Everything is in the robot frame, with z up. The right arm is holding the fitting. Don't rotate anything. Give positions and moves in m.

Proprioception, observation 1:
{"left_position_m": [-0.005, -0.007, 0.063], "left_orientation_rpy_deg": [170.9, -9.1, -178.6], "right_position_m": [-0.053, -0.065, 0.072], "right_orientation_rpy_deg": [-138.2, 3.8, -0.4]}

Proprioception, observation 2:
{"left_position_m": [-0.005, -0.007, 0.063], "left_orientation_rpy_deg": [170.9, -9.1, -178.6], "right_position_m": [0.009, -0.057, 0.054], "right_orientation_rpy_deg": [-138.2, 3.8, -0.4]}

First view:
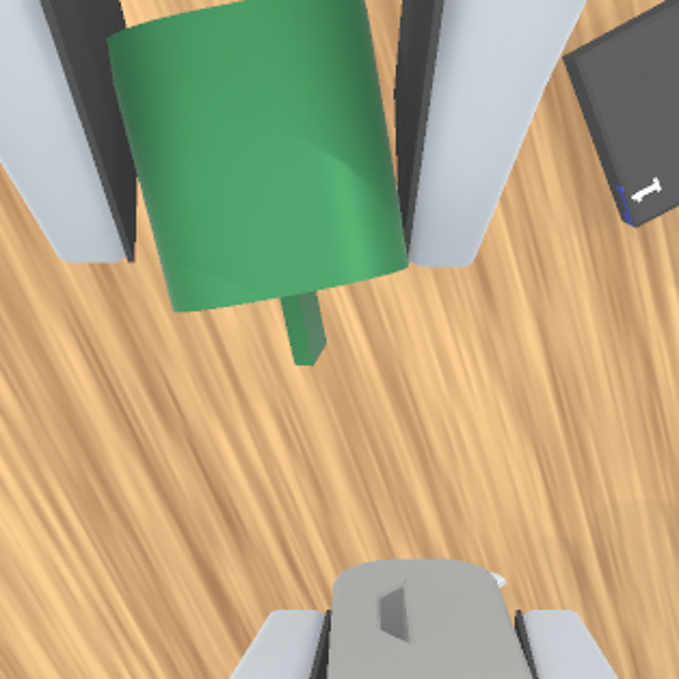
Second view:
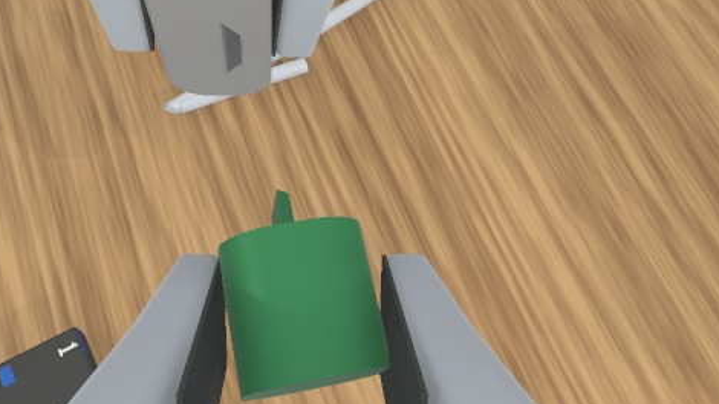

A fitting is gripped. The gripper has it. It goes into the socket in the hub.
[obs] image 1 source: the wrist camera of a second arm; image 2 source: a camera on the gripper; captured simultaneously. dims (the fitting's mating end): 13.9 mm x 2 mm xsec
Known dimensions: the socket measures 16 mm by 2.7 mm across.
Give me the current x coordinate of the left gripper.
-0.005
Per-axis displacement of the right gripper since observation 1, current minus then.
[0.062, 0.008, -0.018]
